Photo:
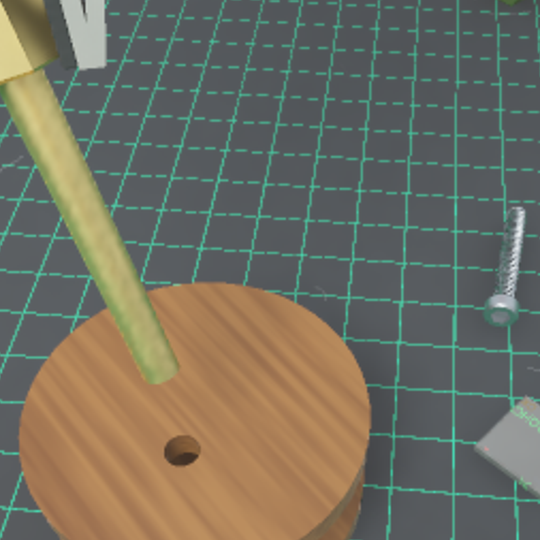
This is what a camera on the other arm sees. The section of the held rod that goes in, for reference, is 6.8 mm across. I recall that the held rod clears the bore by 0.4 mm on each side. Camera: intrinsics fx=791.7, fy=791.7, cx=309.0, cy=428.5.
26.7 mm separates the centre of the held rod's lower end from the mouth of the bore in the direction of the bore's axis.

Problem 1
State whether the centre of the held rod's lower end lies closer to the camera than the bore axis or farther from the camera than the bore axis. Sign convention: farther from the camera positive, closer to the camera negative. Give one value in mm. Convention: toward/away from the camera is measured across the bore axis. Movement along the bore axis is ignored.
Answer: 0.0
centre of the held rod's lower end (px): [162, 372]
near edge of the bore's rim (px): [186, 465]
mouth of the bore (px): [182, 450]
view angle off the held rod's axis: 60 deg
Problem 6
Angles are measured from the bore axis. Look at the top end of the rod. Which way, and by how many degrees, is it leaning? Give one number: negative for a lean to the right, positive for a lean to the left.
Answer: +9°
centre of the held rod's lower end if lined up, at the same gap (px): [161, 372]
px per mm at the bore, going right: 4.9
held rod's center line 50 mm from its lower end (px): [23, 85]
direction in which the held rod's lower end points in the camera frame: [0.27, 0.75, 0.61]
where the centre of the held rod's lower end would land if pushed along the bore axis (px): [182, 450]
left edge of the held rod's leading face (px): [144, 379]
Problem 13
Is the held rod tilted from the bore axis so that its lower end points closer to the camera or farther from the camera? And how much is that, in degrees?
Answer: closer, 22 deg
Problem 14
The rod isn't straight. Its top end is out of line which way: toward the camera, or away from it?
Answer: away
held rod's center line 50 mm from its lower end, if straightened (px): [97, 128]
